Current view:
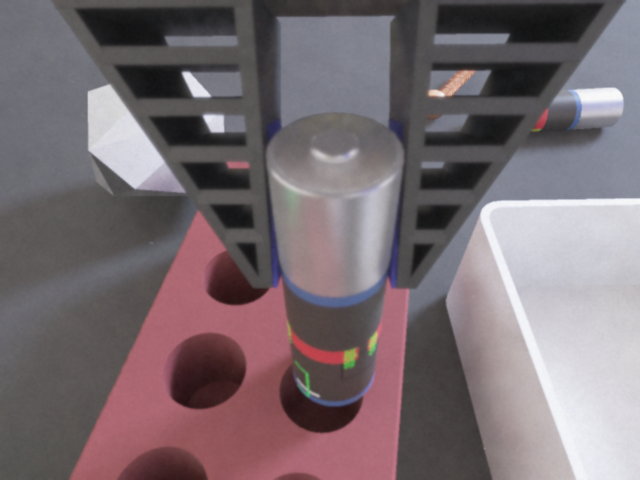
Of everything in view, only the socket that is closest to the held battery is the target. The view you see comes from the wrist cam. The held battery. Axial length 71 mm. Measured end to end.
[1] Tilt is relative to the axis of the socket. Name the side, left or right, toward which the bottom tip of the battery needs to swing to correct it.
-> left

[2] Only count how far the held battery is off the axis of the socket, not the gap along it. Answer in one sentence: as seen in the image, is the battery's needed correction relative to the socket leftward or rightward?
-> Its needed correction is leftward.

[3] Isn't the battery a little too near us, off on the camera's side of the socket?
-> No

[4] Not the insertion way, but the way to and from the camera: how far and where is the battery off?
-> 5.4 mm too far from the camera
